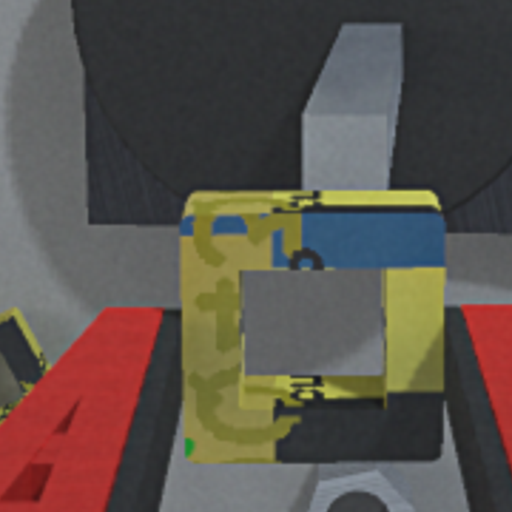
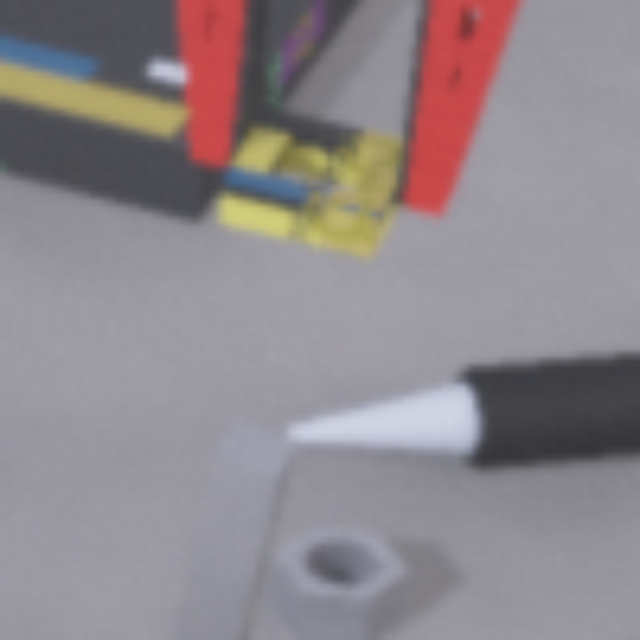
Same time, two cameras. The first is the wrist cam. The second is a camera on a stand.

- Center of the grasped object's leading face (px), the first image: (312, 309)
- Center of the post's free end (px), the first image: (344, 155)
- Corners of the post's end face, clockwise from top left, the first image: (302, 114), (386, 115), (386, 197), (303, 195)
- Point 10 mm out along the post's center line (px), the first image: (337, 184)
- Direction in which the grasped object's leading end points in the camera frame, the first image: [0.00, -0.14, 0.99]
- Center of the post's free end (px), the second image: (255, 447)
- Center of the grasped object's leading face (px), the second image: (316, 204)
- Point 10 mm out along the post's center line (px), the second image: (271, 379)
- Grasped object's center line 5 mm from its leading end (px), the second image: (321, 166)
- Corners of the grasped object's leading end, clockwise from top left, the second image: (263, 148), (413, 184), (372, 261), (217, 224)
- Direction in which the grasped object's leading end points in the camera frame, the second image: [-0.10, 0.84, 0.54]
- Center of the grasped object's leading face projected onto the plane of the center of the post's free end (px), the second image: (263, 434)
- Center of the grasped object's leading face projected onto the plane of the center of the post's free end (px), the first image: (344, 185)

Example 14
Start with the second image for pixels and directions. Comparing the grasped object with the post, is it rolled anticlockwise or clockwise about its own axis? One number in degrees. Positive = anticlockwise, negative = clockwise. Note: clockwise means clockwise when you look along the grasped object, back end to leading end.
0

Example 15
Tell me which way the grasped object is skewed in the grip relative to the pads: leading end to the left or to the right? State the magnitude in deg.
Hard to tell from this view: somewhere between 14° left and 17° right. A closer look or another angle would help.

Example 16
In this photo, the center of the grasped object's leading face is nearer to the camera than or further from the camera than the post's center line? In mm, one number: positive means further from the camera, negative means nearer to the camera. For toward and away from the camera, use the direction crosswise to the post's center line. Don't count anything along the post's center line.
3

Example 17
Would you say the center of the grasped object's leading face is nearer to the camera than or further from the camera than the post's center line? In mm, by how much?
3 mm further
